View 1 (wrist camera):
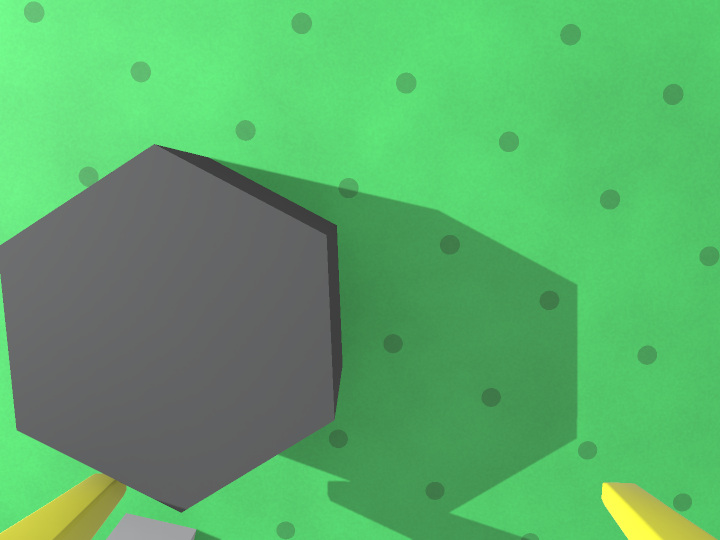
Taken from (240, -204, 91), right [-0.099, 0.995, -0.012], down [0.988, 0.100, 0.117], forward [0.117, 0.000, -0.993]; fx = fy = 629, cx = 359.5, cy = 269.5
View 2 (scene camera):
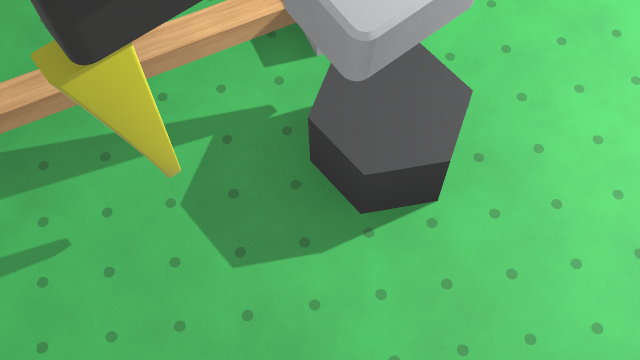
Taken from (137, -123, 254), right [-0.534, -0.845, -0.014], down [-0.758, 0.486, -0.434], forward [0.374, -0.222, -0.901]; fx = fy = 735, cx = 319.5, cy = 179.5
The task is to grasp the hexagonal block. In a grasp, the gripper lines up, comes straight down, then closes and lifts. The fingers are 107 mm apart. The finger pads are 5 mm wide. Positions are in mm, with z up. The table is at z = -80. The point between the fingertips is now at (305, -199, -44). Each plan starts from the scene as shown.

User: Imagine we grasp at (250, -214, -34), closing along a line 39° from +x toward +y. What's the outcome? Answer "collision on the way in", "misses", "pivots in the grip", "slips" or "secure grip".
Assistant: misses

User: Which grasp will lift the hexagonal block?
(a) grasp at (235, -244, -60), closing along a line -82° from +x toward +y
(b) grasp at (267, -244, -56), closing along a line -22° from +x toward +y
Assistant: (b)

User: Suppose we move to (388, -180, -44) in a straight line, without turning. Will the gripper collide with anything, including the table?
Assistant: No.

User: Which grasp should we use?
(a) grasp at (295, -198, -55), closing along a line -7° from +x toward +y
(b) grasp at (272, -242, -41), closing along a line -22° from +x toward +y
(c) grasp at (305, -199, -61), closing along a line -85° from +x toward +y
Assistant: (b)

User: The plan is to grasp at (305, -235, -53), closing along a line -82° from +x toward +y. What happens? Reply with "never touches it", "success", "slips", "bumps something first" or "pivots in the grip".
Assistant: slips

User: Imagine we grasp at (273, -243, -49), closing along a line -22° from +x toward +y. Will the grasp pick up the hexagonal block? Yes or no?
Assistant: Yes

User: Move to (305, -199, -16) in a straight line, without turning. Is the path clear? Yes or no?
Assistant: Yes

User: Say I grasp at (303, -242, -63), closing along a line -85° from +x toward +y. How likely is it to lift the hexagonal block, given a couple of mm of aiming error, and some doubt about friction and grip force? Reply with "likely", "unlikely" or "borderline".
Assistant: unlikely

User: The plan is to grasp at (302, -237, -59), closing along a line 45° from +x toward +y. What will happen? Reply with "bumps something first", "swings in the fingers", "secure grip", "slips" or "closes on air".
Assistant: bumps something first
